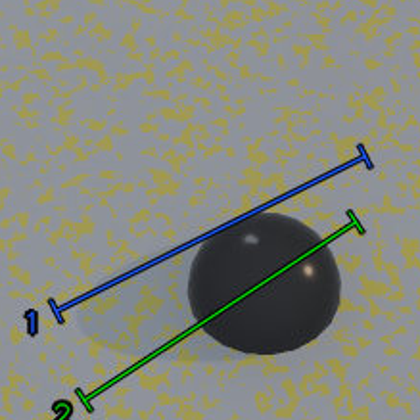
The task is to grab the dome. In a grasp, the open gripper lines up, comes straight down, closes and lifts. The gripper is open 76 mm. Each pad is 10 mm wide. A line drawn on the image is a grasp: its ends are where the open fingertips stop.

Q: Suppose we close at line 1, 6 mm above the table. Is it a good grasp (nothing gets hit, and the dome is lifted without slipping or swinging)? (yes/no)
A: no
